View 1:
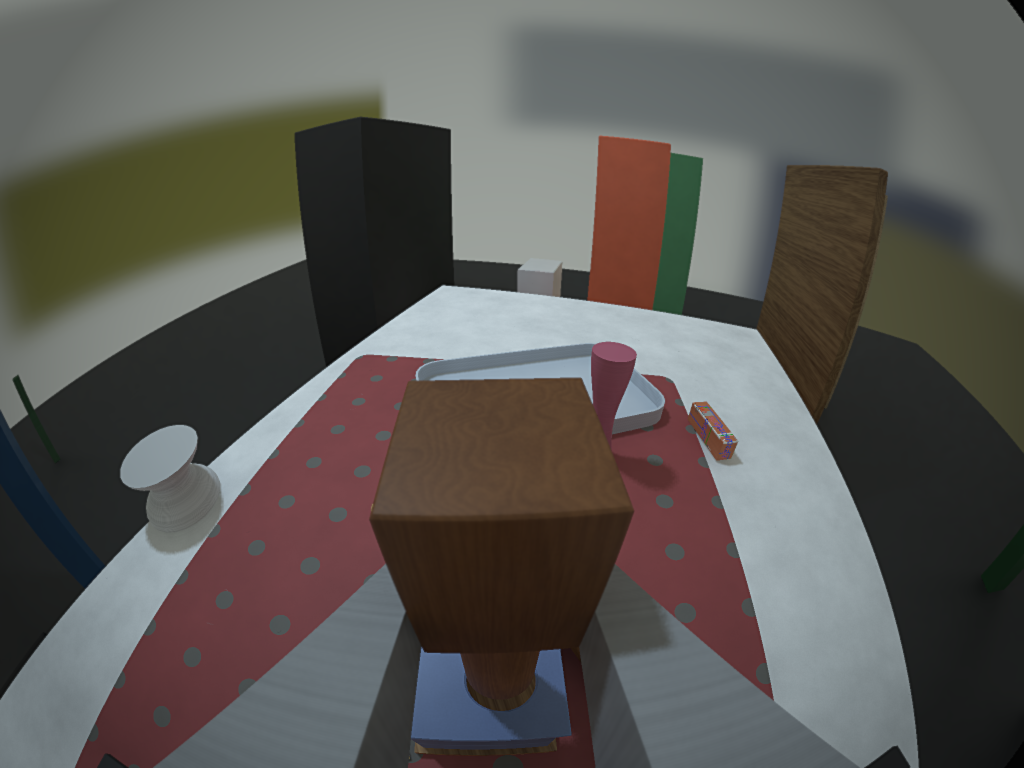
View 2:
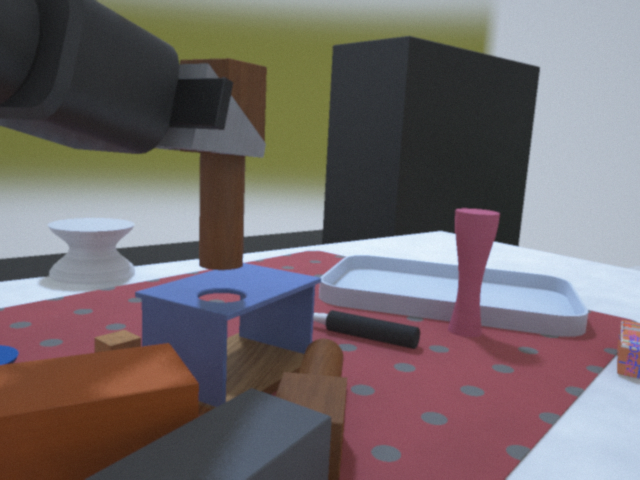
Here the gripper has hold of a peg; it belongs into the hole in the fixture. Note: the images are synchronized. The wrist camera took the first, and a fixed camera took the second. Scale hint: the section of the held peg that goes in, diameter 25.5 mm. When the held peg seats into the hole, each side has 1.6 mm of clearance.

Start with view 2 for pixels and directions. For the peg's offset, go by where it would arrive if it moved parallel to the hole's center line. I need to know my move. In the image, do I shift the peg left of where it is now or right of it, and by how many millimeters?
Right of it, 1 mm
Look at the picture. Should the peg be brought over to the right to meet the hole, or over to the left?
right
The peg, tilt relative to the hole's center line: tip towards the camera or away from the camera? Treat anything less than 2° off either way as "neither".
neither
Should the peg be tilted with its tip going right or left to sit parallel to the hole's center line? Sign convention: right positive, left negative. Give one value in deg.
-0.3
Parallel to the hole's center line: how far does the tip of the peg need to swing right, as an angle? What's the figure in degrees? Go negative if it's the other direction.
-0.3
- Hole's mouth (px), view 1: [501, 679]
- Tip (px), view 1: [499, 668]
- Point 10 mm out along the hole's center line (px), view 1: [501, 672]
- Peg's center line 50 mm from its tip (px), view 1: [499, 615]
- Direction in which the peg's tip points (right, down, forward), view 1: [0.00, 0.86, 0.51]
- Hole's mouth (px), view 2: [222, 294]
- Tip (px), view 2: [221, 265]
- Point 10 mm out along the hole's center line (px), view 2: [222, 278]
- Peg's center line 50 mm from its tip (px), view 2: [222, 179]
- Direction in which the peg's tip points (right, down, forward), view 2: [-0.05, 0.98, 0.18]
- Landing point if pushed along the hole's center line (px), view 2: [220, 294]
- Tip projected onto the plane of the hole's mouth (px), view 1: [499, 680]
